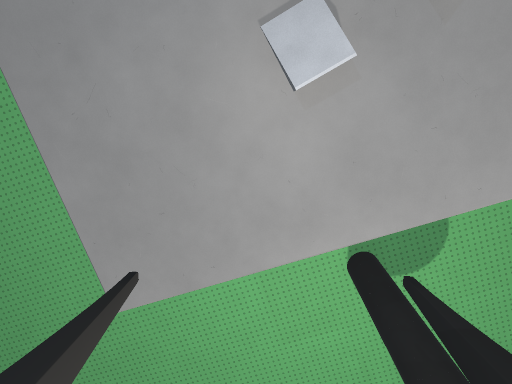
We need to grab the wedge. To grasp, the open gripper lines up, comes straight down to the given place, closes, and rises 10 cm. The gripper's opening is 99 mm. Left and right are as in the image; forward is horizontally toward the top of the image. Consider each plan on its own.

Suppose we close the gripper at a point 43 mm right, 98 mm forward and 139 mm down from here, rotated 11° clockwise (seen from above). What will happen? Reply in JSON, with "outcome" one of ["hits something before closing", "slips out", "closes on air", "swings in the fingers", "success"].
{"outcome": "slips out"}

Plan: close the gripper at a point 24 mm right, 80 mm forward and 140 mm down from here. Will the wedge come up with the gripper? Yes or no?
No
